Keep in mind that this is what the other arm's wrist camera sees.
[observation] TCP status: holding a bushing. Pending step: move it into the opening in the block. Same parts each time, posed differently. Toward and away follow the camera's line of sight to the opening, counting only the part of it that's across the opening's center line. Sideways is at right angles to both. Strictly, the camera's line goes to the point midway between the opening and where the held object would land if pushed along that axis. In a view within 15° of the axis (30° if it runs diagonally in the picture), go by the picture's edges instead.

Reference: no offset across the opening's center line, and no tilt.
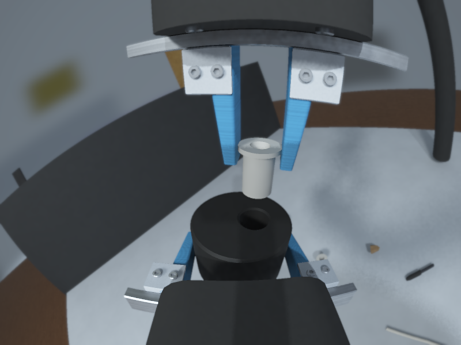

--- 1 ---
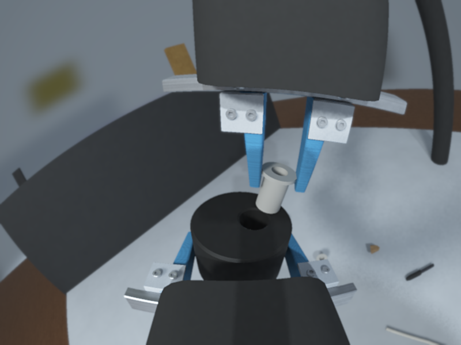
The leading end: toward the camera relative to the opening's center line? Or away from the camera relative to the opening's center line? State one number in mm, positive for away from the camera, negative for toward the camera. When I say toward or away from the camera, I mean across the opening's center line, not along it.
11
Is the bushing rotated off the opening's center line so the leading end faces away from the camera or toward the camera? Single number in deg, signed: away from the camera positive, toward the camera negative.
0
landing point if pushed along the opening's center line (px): (267, 206)
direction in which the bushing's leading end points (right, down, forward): [-0.17, 0.86, 0.49]

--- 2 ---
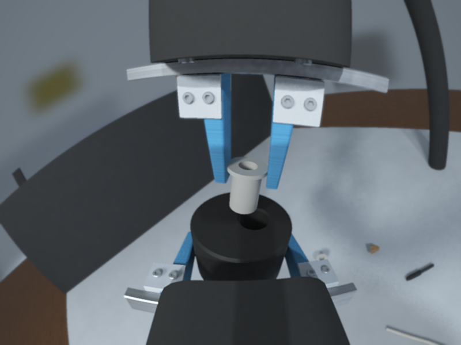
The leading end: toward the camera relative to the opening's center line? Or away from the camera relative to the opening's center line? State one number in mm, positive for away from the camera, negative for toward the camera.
1
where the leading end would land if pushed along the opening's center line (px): (242, 216)
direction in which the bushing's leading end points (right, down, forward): [-0.06, 0.89, 0.46]

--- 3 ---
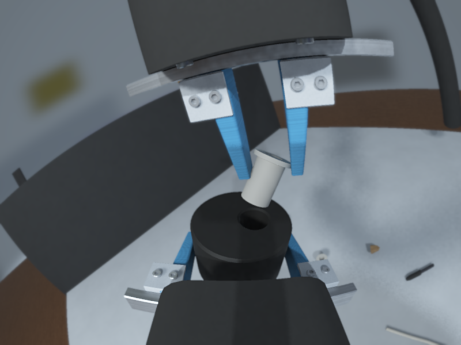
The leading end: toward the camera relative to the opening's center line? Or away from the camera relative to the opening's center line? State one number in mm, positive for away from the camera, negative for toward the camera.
-2
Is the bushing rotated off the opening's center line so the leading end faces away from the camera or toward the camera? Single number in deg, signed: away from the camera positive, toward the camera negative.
-17
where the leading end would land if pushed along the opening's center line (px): (253, 220)
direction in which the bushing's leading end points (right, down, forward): [-0.35, 0.91, 0.21]

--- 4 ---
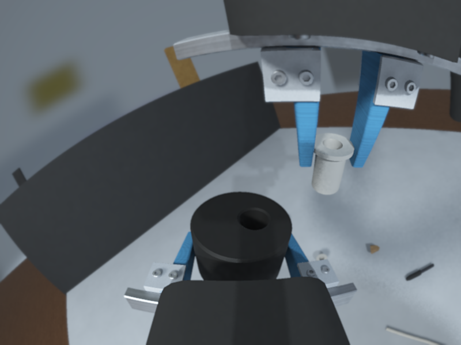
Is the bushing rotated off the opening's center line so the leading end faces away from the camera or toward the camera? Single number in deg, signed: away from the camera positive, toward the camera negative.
12
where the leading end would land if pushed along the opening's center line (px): (314, 219)
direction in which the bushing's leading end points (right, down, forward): [0.15, 0.80, 0.59]

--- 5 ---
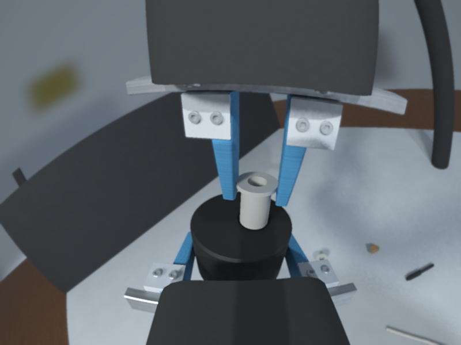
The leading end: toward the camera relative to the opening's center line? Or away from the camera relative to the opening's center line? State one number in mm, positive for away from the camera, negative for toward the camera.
-4
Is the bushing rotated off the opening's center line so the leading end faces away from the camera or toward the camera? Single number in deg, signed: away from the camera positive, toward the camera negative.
-1
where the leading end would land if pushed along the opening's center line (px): (253, 222)
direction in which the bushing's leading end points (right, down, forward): [-0.01, 0.90, 0.44]
